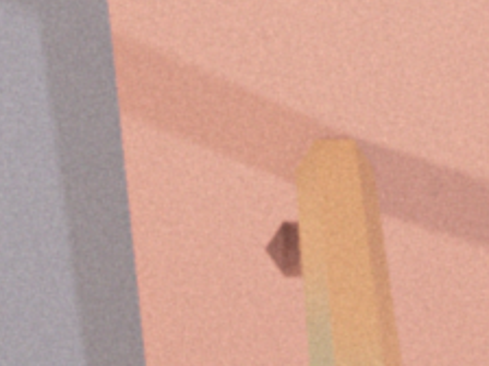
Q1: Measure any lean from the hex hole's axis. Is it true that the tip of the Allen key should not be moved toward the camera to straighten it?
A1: No

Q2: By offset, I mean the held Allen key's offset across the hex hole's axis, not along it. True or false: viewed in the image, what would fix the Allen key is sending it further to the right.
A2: False

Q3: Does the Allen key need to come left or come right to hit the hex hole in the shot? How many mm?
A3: Left, 1.7 mm

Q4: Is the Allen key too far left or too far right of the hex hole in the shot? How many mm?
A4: Right, 1.7 mm

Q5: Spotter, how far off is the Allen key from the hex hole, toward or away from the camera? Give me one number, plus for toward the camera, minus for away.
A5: +9.0 mm

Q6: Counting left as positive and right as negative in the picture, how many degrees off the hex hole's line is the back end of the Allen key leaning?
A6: -6.1°

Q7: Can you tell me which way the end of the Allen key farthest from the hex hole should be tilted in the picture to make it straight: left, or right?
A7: Left

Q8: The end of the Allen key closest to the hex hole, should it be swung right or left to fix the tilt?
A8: It should be swung right.
